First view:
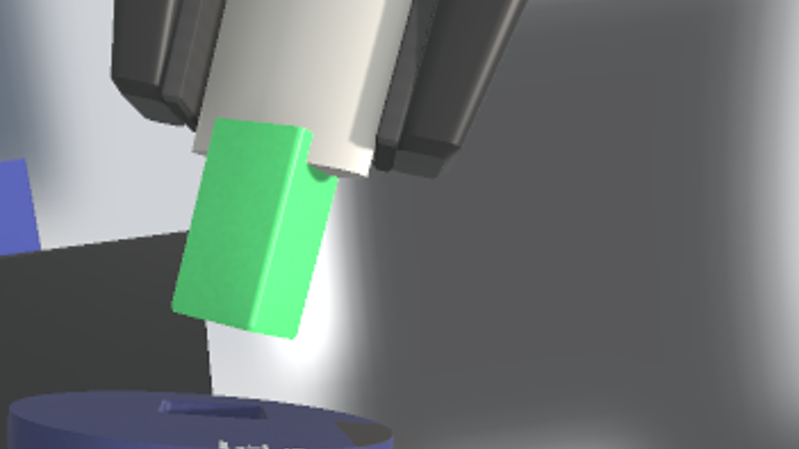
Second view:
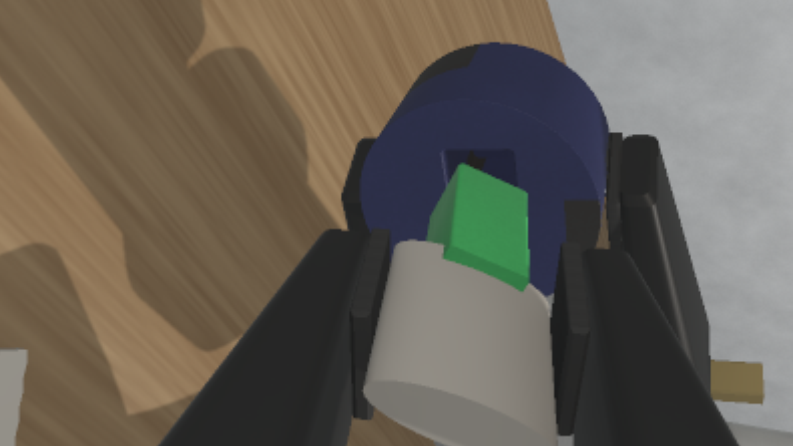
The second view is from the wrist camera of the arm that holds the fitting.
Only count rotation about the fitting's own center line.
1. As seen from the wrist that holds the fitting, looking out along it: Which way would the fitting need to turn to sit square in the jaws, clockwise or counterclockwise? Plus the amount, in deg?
counterclockwise, 23°
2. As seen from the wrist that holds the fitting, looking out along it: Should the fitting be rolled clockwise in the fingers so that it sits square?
no
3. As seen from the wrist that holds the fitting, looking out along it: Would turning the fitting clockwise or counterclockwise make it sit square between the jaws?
counterclockwise
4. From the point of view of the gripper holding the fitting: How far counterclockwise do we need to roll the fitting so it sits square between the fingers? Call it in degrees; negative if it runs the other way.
23
